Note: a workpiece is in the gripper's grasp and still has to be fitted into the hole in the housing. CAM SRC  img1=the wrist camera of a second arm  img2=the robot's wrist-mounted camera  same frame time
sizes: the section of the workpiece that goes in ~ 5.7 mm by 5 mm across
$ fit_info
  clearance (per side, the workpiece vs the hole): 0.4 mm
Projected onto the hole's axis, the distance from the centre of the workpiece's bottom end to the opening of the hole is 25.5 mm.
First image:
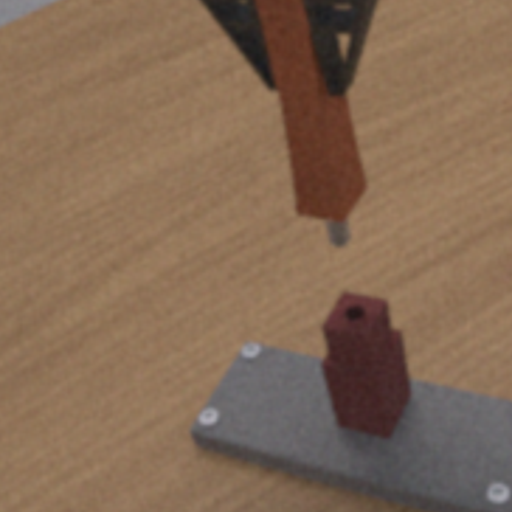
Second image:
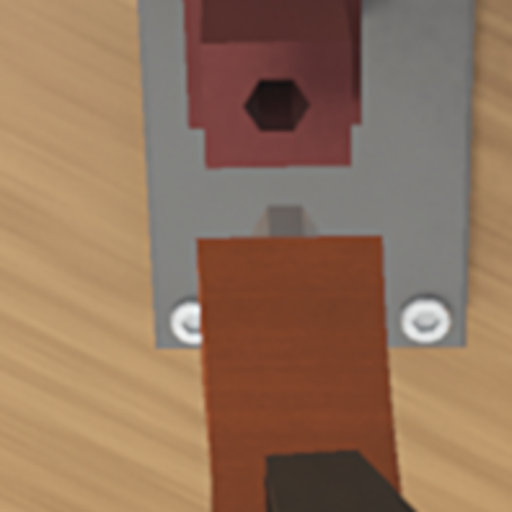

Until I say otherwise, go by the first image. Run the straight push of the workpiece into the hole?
Yes. It's lined up and straight, so slide it straight in.
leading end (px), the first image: [340, 241]
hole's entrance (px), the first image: [354, 312]
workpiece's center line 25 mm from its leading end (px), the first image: [325, 159]
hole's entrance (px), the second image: [276, 105]
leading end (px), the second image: [284, 229]
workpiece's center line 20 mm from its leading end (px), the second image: [293, 357]
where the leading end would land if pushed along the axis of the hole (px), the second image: [276, 105]
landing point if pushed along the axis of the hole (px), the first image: [354, 312]
